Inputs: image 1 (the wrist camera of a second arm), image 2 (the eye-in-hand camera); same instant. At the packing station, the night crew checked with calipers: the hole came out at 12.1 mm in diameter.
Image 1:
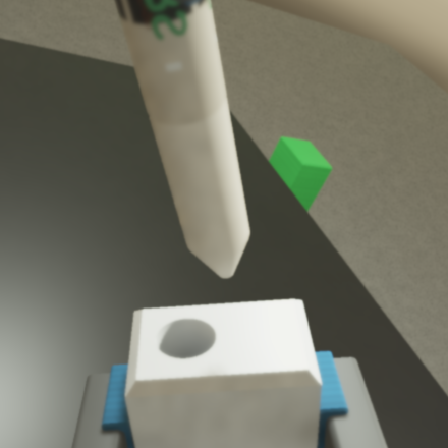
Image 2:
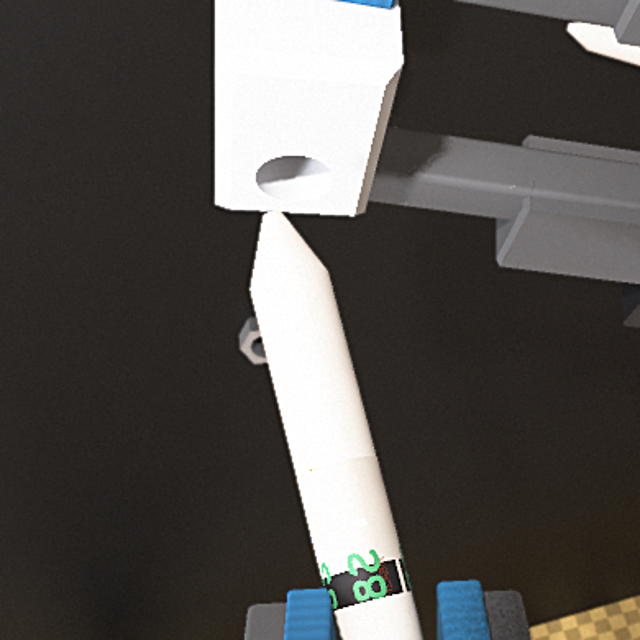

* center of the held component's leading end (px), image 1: [226, 272]
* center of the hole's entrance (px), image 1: [185, 337]
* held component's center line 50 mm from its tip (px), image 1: [167, 19]
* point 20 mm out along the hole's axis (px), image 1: [176, 254]
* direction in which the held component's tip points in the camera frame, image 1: [0.15, 0.61, 0.77]
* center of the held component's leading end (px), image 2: [272, 215]
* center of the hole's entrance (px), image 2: [294, 179]
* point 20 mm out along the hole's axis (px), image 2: [297, 293]
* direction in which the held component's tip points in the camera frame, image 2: [-0.25, -0.96, 0.13]
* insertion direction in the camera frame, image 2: [-0.06, -0.95, 0.29]
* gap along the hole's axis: 12.4 mm
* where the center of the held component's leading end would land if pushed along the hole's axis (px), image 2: [271, 142]
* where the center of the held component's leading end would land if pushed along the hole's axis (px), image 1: [228, 321]
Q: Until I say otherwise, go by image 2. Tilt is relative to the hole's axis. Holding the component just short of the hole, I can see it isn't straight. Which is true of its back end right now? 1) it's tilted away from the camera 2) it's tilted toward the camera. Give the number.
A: 1
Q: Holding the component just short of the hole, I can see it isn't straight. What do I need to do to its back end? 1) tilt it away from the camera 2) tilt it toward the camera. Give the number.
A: 2
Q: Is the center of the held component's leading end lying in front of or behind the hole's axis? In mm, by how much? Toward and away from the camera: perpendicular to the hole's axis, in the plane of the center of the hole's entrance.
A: in front, 9.0 mm
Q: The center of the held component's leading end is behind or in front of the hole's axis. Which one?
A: in front
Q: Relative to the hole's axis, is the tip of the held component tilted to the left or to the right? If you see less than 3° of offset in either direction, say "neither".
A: left
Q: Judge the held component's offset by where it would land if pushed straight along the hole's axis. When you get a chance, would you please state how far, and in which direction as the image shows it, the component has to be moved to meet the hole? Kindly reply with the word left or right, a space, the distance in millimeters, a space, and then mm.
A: right 3.3 mm
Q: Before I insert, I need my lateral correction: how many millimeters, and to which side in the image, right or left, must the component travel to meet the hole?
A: 3.3 mm, right
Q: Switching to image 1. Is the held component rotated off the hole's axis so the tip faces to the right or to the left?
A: right
